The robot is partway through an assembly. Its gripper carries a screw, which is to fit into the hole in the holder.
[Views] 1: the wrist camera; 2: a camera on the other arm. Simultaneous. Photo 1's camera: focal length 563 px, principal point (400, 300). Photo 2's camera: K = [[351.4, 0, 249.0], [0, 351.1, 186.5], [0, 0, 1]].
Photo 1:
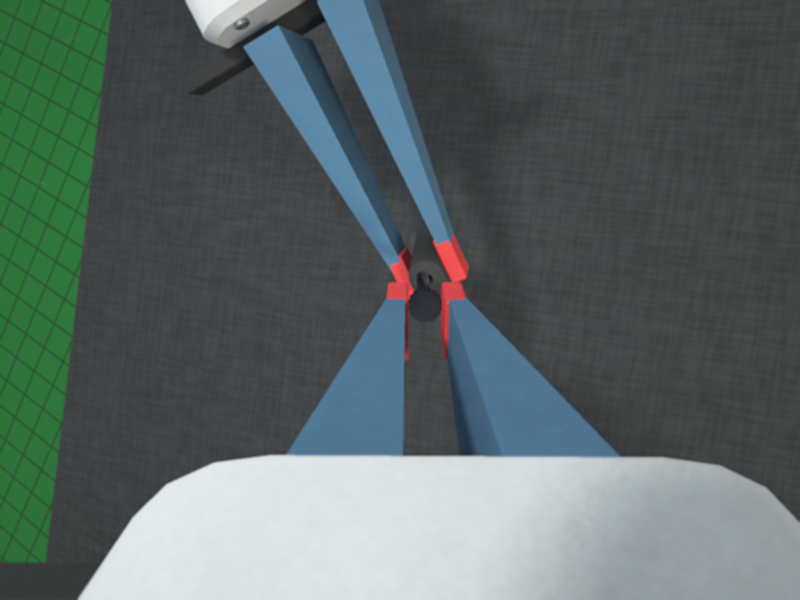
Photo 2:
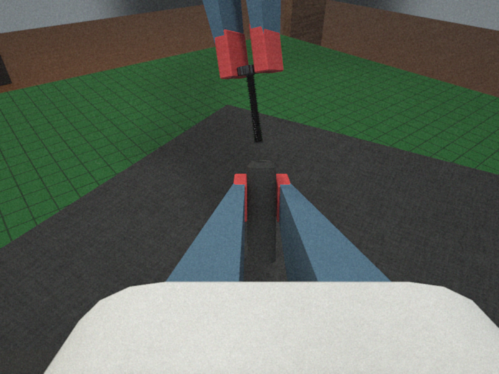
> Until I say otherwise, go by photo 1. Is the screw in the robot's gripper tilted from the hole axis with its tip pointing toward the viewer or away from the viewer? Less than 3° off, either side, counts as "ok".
Away
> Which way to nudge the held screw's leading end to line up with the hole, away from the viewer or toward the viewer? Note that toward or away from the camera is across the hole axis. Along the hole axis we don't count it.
Away
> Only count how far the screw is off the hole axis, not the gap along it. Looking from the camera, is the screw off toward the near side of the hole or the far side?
Near side
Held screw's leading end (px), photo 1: (422, 276)
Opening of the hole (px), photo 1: (426, 280)
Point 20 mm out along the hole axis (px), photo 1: (423, 305)
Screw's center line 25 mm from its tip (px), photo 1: (424, 301)
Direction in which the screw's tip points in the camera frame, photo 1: [0.01, -0.32, 0.95]
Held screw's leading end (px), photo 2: (258, 142)
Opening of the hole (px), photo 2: (261, 161)
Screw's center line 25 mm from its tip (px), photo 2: (250, 78)
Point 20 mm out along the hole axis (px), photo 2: (261, 113)
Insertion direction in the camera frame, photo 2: [0.01, 0.99, 0.17]
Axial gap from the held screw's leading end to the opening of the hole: 8 mm
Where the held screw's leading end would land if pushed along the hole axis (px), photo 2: (258, 162)
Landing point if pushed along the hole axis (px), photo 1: (423, 267)
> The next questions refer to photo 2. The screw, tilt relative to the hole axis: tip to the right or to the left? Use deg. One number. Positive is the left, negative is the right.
-7
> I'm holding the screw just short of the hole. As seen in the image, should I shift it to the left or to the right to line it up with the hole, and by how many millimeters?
To the right, 1 mm
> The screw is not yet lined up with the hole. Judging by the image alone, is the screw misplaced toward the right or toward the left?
Toward the left
